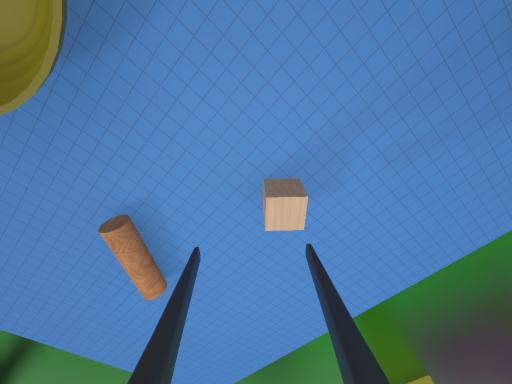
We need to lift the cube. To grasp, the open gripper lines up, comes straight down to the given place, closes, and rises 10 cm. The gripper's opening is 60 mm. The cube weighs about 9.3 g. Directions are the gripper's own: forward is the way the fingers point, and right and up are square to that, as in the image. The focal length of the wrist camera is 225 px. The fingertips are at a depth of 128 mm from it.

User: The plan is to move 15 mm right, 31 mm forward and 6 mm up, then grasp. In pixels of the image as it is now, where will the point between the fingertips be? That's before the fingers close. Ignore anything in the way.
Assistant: [274, 209]

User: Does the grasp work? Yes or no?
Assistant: Yes

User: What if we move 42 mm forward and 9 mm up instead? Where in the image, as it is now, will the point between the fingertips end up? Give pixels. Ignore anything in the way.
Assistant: [251, 198]

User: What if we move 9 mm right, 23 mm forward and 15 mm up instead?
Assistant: [265, 205]

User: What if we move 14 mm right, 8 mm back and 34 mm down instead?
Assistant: [278, 300]

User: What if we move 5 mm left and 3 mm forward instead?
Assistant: [244, 246]

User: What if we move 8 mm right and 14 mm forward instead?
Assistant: [265, 233]

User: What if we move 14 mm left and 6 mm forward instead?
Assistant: [229, 243]
